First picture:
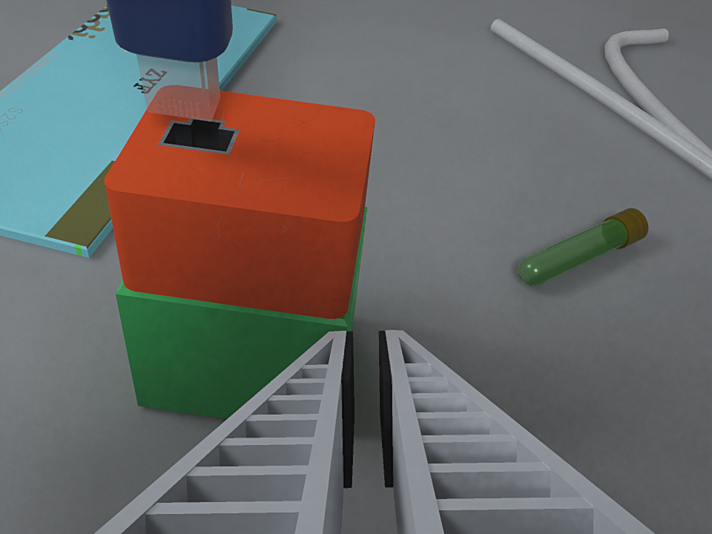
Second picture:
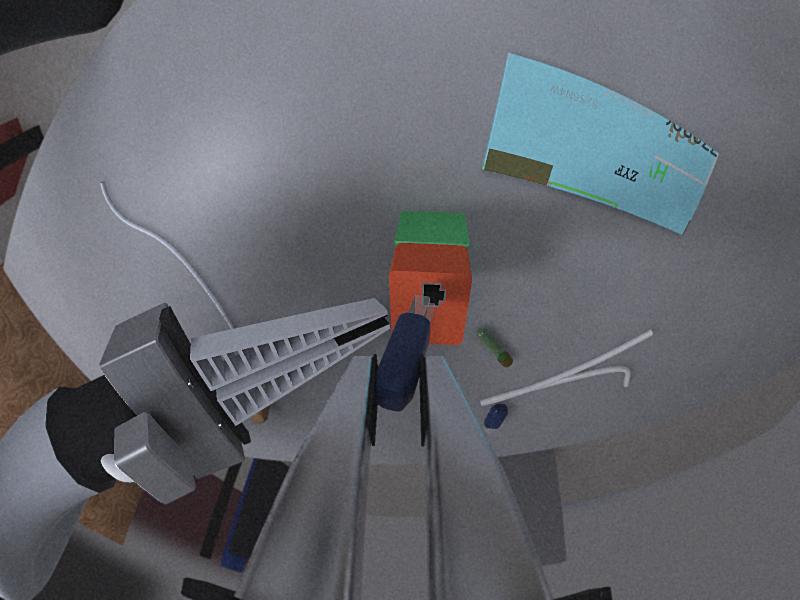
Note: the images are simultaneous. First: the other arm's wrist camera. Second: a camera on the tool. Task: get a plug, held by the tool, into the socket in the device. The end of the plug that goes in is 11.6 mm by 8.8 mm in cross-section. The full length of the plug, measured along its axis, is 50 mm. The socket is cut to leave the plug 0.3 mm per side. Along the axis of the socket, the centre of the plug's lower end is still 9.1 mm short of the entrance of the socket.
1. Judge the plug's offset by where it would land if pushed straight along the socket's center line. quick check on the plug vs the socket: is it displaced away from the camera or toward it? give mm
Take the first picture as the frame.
toward the camera, 3.2 mm
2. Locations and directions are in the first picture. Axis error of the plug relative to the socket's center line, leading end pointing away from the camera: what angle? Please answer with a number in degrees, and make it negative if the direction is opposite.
9
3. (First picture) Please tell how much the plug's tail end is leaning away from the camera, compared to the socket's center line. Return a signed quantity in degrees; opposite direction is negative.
-9
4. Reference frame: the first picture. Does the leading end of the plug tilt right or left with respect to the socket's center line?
Right
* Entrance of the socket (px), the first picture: [199, 137]
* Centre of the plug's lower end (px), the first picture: [184, 105]
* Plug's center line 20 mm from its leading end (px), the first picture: [171, 8]
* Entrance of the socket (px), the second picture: [431, 295]
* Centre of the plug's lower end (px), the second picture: [422, 305]
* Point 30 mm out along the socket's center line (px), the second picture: [429, 343]
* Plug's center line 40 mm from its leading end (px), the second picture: [397, 378]
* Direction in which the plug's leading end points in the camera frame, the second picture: [0.26, -0.64, 0.73]
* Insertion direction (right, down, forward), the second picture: [0.10, -0.64, 0.76]
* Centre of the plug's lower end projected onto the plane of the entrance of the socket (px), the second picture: [423, 292]
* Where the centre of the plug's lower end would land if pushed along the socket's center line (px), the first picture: [188, 147]
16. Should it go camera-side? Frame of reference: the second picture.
No.
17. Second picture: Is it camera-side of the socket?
Yes.
